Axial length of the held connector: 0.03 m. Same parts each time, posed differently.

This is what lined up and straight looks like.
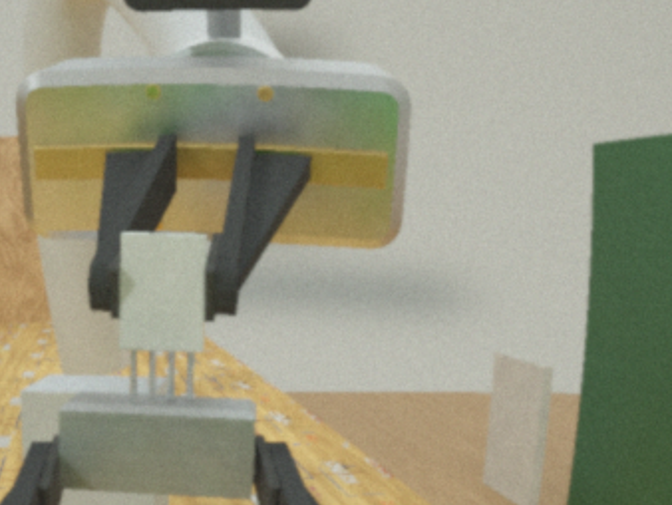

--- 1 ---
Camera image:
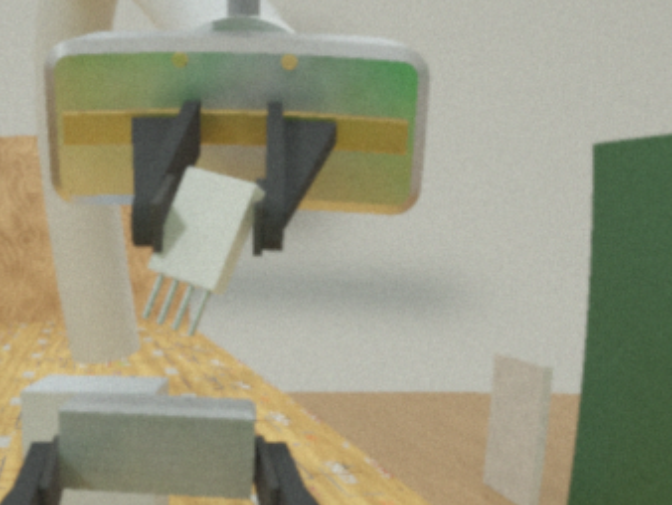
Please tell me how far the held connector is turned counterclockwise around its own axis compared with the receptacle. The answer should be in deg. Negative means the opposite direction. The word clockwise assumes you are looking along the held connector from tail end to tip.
-25
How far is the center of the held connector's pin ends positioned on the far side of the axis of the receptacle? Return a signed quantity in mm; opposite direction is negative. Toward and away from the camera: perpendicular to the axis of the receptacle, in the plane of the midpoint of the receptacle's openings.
4.1
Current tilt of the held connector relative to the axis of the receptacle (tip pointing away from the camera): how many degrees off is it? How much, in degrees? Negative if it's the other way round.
-6
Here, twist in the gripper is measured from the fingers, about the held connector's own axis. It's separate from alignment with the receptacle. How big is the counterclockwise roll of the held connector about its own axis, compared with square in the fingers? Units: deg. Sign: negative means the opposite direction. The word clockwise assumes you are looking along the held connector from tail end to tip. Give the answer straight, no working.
-24
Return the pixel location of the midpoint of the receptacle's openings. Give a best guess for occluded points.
(161, 399)

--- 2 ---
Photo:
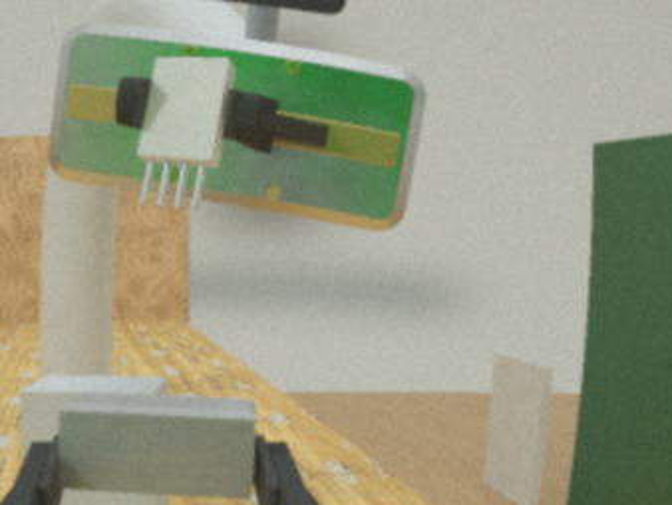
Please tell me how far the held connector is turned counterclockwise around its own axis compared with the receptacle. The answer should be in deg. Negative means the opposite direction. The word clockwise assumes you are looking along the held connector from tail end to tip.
-15
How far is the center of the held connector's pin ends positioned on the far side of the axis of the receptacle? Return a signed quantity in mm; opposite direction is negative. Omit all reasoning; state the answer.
8.0
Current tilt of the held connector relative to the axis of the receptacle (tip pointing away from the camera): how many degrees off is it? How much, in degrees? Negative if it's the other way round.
-9
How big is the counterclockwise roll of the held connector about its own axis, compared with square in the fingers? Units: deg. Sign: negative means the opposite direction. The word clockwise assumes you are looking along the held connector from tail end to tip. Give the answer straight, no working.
-15
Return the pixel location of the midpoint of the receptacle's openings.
(161, 399)

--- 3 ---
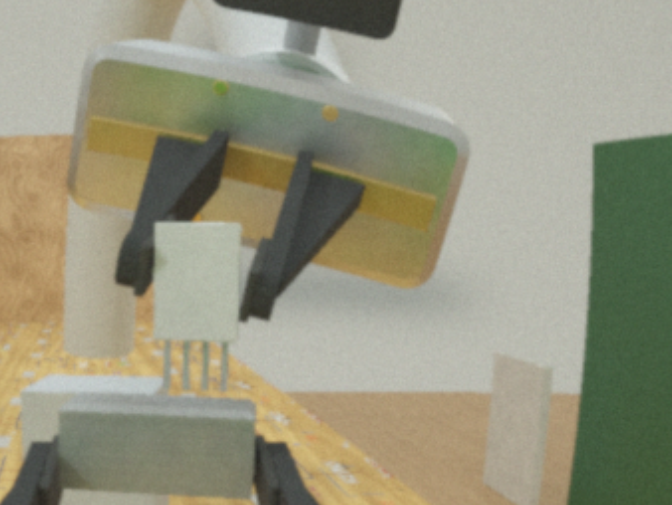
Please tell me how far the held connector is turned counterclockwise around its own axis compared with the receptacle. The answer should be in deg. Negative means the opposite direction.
-1
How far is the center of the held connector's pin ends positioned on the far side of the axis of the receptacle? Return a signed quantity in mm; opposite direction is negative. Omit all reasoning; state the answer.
-1.5
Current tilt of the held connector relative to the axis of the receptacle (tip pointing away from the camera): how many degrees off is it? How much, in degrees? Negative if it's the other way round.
-2
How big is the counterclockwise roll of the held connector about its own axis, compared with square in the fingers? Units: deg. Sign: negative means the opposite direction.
1
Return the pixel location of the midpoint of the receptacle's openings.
(161, 399)

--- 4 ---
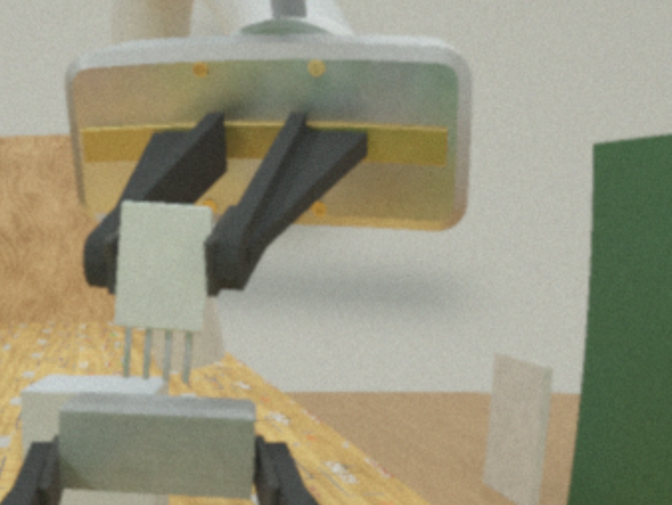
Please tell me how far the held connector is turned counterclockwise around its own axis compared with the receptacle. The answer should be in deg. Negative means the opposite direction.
2
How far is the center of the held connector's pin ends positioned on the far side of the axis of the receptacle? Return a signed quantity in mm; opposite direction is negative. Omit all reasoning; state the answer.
-8.3
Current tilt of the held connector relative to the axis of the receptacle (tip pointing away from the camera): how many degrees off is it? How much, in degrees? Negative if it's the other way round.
-1
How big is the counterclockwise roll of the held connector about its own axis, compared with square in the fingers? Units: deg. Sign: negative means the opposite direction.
11
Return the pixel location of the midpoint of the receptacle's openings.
(161, 399)

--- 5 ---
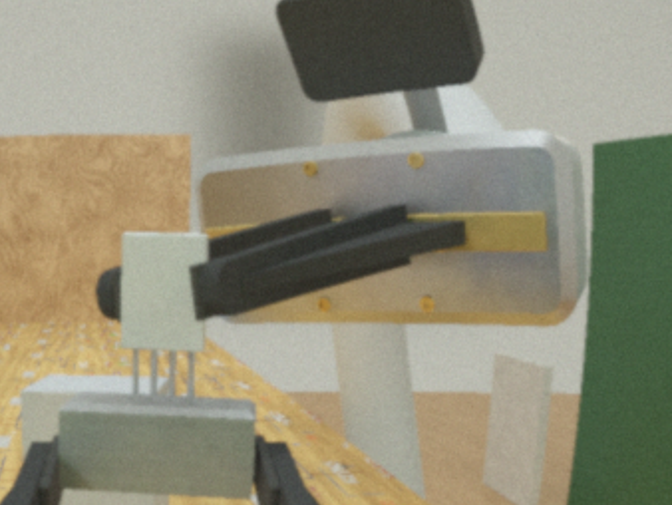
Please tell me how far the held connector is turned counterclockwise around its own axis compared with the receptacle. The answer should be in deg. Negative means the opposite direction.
-2
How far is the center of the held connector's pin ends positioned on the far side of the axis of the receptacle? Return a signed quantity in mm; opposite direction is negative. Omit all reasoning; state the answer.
2.3
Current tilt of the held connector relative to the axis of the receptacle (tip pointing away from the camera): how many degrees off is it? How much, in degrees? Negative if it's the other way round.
3
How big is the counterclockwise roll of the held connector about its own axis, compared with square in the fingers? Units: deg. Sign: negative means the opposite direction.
24
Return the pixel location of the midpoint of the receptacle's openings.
(161, 399)

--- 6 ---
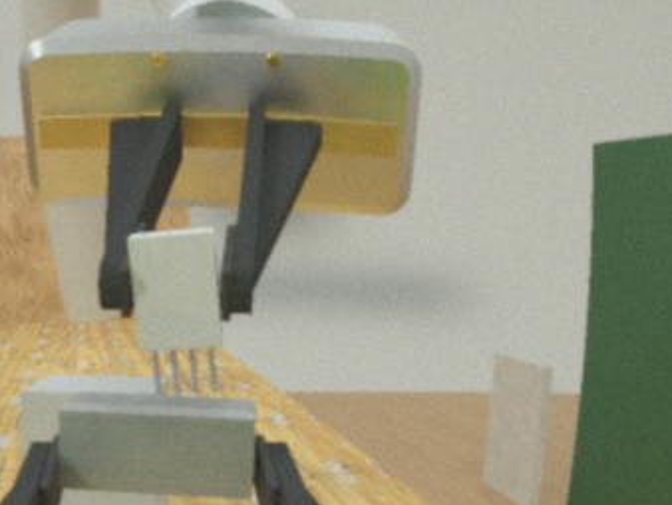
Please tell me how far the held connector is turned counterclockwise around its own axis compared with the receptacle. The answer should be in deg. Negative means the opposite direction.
0
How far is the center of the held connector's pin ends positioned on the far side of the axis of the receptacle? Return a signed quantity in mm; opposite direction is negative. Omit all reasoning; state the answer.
2.6
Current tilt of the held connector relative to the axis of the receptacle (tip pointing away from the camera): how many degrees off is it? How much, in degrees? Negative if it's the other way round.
7
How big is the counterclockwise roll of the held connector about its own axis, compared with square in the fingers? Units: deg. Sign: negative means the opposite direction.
0
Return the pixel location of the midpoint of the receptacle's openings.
(161, 399)

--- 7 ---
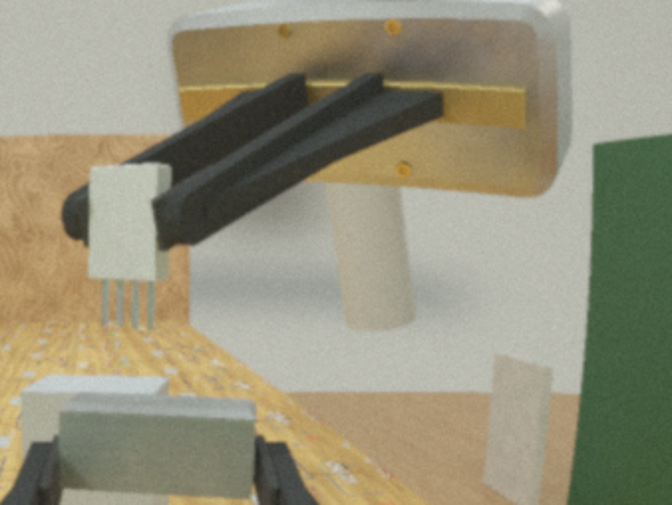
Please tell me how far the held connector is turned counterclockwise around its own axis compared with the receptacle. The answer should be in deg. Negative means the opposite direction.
-26
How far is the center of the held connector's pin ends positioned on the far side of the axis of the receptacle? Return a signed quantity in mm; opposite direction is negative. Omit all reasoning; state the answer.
4.5
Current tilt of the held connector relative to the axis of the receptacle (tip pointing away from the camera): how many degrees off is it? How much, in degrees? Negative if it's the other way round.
0
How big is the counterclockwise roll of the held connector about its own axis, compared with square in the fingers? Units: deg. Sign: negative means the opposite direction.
0
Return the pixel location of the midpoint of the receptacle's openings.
(161, 399)
